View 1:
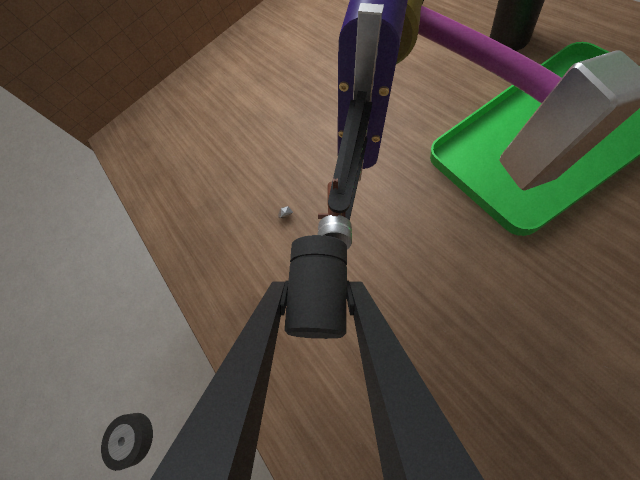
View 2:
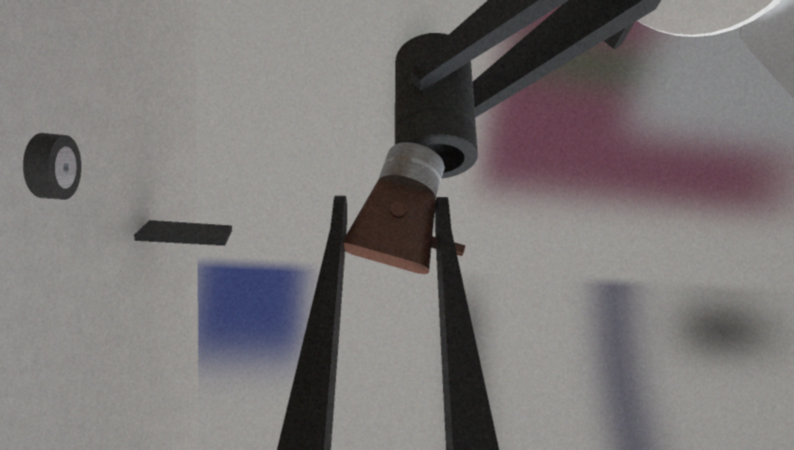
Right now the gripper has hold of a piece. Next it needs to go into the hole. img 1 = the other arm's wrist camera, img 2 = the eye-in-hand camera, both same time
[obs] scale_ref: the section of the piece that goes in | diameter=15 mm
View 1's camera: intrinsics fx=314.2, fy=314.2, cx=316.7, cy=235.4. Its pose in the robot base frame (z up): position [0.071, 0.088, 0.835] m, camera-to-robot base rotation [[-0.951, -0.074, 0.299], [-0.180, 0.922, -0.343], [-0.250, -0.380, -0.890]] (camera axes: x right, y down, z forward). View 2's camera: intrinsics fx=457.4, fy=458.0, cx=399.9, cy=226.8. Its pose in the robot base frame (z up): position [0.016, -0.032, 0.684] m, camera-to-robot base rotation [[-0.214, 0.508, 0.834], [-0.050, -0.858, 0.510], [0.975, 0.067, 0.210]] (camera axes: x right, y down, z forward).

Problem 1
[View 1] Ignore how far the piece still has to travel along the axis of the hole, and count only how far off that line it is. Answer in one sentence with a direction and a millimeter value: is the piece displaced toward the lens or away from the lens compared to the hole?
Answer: It is displaced 5.5 mm away from the lens.
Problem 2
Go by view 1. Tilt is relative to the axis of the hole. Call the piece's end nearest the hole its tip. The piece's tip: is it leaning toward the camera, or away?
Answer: toward
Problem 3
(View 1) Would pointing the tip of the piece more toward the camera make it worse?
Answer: Yes
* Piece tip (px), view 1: (334, 243)
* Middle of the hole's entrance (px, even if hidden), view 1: (319, 245)
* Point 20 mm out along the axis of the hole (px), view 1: (321, 203)
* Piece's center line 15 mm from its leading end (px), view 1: (335, 217)
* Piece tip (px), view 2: (416, 159)
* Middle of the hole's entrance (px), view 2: (436, 159)
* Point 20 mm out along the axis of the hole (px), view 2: (438, 227)
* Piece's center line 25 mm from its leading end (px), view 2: (388, 247)
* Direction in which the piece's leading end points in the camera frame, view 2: [0.28, -0.88, 0.37]
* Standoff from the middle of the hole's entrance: 3.7 mm
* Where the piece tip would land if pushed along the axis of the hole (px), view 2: (416, 146)
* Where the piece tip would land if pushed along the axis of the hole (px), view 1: (334, 251)
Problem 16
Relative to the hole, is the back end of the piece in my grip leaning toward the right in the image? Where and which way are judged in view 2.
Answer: No
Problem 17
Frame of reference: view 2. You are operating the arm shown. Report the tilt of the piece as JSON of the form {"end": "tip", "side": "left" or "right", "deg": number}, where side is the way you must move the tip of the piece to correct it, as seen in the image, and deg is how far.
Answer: {"end": "tip", "side": "left", "deg": 16}
